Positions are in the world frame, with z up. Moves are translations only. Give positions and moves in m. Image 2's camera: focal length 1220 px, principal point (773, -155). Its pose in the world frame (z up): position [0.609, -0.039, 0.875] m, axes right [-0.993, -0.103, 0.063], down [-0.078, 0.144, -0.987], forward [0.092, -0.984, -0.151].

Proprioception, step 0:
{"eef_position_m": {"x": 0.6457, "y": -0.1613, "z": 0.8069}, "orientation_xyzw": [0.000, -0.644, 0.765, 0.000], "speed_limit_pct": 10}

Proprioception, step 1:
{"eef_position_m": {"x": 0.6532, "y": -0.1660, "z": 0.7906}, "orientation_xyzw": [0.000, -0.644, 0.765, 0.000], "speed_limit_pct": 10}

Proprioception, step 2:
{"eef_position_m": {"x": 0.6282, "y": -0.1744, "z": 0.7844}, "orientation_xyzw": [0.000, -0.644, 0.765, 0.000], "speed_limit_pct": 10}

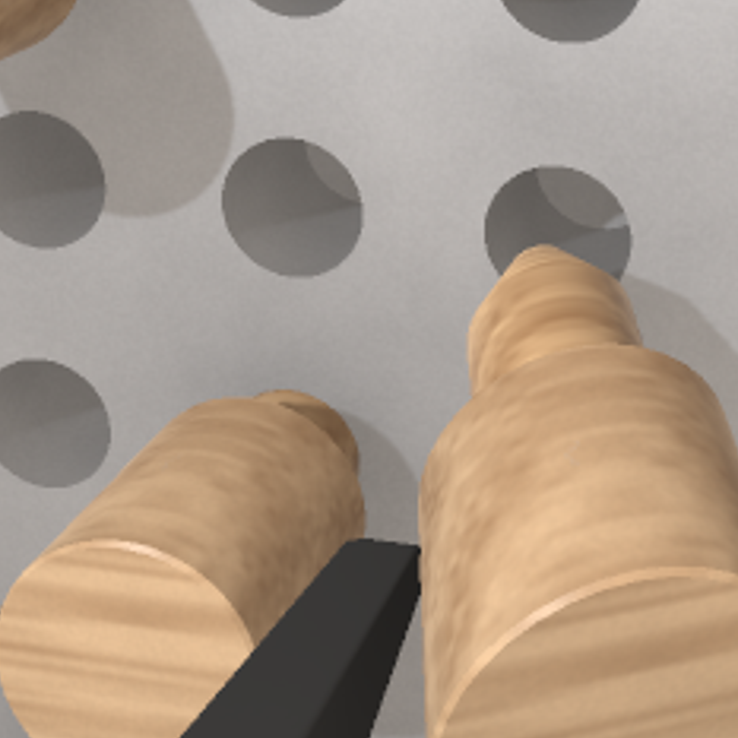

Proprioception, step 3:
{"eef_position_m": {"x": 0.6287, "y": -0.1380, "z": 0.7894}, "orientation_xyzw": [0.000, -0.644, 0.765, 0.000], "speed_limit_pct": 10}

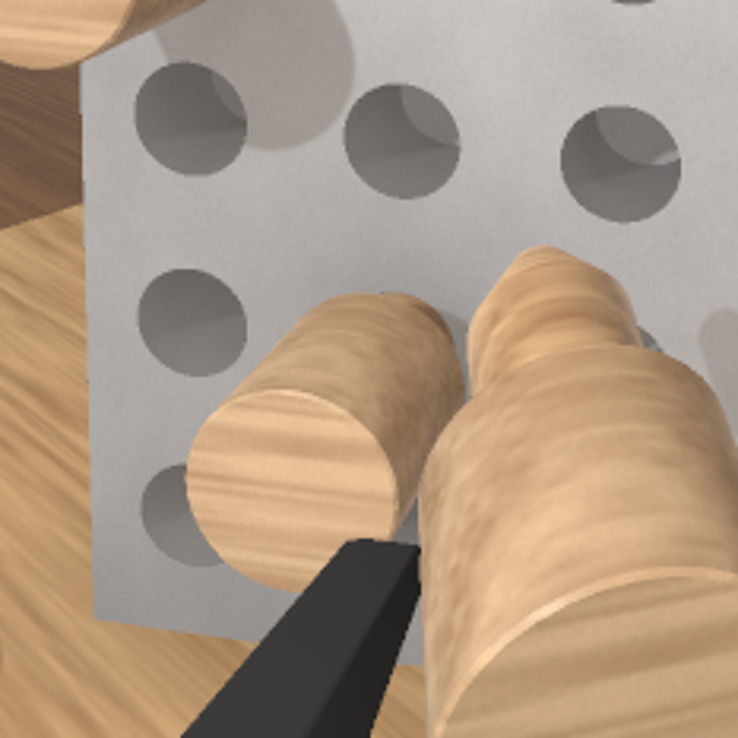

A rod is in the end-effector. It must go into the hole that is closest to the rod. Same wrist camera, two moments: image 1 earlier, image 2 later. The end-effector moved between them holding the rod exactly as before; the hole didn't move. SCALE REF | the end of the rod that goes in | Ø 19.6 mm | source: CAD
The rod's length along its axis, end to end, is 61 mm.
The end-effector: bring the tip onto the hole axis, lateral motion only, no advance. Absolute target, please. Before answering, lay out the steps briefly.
Now at {"x": 0.6287, "y": -0.1380, "z": 0.7894}
Move by {"x": -0.0002, "y": 0.0000, "z": -0.0045}
x: 0.6287 - 0.0002 = 0.6285
y: -0.1380 + 0.0000 = -0.1380
z: 0.7894 - 0.0045 = 0.7849
=> {"x": 0.6285, "y": -0.1380, "z": 0.7849}

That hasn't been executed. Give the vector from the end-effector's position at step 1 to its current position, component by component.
{"x": -0.0245, "y": 0.0280, "z": -0.0012}
